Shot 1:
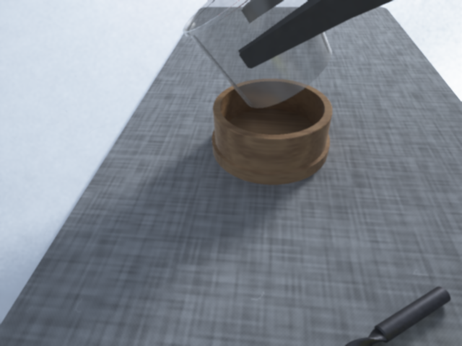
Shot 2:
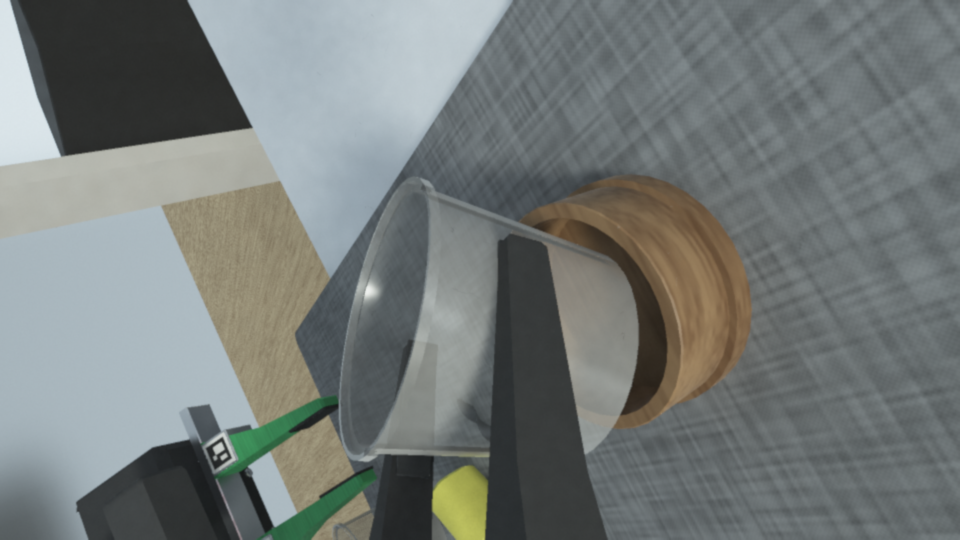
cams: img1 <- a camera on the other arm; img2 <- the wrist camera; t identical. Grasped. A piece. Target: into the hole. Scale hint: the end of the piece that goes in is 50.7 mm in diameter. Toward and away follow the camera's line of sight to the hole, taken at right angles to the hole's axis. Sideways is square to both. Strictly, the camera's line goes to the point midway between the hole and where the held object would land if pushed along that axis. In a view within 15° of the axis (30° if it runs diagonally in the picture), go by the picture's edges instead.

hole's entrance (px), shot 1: (271, 104)
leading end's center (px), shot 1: (285, 74)
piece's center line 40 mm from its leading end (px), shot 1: (244, 6)
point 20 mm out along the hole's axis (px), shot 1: (273, 69)
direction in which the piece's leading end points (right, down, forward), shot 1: [0.56, 0.64, 0.52]
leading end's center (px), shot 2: (570, 351)
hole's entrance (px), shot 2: (576, 319)
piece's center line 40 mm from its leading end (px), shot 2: (417, 321)
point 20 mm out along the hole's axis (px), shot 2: (523, 345)
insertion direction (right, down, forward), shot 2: [0.77, -0.29, 0.57]
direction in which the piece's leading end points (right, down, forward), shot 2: [0.90, 0.22, 0.38]
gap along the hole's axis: 1.4 cm
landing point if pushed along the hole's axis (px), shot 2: (606, 332)
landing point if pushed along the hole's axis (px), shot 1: (283, 98)
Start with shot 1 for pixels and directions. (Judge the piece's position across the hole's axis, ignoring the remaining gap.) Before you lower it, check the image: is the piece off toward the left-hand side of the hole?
No
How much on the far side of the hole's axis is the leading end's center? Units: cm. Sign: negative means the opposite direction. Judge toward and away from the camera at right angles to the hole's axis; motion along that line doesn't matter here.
0.8
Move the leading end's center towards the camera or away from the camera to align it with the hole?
towards
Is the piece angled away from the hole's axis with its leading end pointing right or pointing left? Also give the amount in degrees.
right, 33 deg
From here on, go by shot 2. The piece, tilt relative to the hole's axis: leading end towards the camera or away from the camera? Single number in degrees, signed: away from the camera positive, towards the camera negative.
-1
